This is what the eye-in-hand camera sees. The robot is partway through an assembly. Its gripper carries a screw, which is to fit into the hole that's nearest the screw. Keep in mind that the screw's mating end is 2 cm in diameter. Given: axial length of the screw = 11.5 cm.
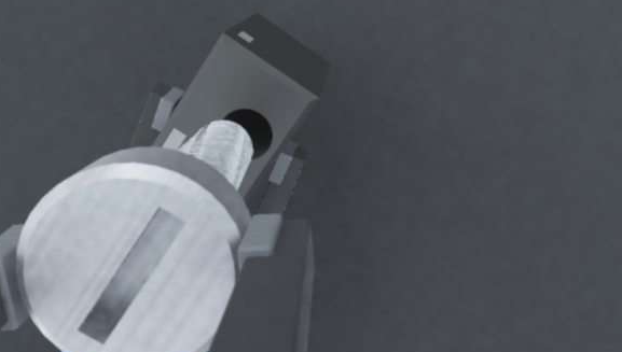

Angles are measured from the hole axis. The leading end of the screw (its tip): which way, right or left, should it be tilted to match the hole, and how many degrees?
Right, 5°
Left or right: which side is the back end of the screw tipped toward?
Right
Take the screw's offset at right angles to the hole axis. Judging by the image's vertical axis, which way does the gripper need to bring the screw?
Down
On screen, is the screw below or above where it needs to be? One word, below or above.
above
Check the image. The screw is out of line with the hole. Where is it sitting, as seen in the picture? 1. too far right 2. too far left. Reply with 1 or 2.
2
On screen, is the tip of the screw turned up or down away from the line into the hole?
down
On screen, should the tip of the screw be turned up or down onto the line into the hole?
up
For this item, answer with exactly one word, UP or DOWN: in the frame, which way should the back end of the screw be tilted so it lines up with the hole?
DOWN
